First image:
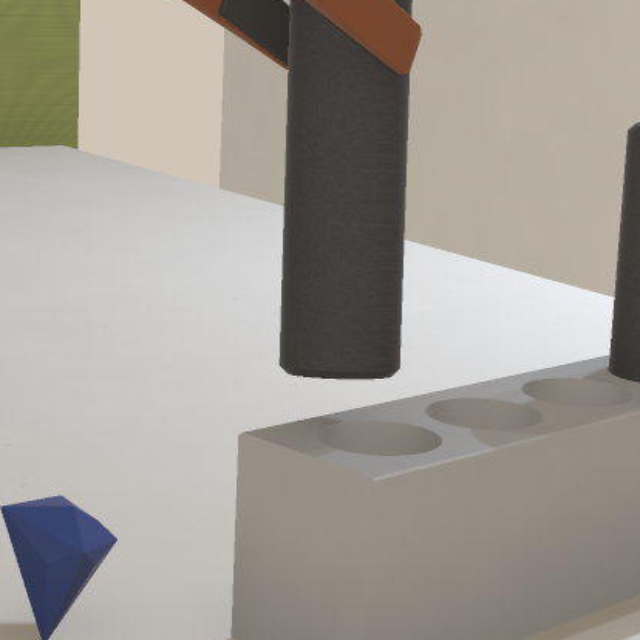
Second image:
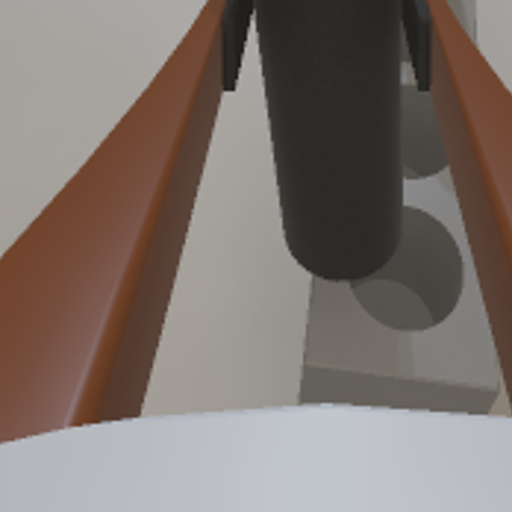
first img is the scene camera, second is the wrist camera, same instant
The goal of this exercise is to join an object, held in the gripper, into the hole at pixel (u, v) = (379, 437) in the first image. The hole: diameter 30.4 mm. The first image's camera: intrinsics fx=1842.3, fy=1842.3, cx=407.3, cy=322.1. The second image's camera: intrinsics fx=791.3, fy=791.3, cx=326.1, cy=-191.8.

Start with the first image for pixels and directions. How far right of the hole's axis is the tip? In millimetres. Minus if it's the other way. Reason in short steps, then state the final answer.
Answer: Tip at [339, 374], hole at [379, 437]
Gap along the axis ≈ 11.7 mm
Pushed straight in, it lands at [337, 420]
Its miss has a component of 43.0 px left
Scale that way ≈ 4.1 px/mm
Offset = 43.0 / 4.1 = 10.5 mm
Answer: -10.5
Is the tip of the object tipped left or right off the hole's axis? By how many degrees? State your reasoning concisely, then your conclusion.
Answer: Tip at [339, 374]
50 mm back along its center line: [345, 171]
If it were straight, that would be at [349, 173]
The difference has a component of 3.7 px left
At about 4.12 px/mm, that's 3.7 / 4.12 = 0.9 mm
Its upper end leans asin(0.9 / 50) = 1° that way, so its tip points right
Answer: 1° right
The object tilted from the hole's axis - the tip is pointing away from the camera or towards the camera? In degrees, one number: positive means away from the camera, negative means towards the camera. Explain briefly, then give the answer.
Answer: If it were straight, the object would be seen about 76° from end-on
It's seen about 85° from end-on
Its upper end leans 85 - 76 = 9° away from the camera, so its tip points towards the camera
Answer: -9
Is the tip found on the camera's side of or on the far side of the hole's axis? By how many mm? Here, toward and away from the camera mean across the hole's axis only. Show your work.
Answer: The first image: tip at [339, 374], hole at [379, 437]
The second image: tip at [343, 225], hole at [404, 264]
Let g be the gap along the axis, d the offset away from the first image's camera, and s the offset to the right in the first image
s ≈ -10.5 mm
In the first image it looks 15.0 mm out along the axis: 0.96 g + 0.28 d = 15.0
In the second image it looks -17.0 mm across the axis (right is positive): -0.86 d + 0.51 s = -17.0
Solving: g = 11.7 mm, d = 13.5 mm
Answer: 13.5 mm to the far side
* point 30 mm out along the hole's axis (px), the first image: [385, 315]
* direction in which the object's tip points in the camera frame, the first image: [-0.03, 1.00, 0.06]
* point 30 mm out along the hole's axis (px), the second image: [420, 207]
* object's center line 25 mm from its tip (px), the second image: [338, 162]
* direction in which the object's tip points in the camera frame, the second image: [0.05, 0.86, 0.51]
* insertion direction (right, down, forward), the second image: [-0.06, 0.79, 0.60]
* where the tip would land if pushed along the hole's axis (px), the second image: [339, 246]
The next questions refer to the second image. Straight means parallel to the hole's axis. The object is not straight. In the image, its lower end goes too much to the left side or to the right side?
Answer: right
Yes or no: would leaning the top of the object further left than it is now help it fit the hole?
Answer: no
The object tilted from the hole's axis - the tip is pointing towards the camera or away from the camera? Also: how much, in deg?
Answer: 5° towards
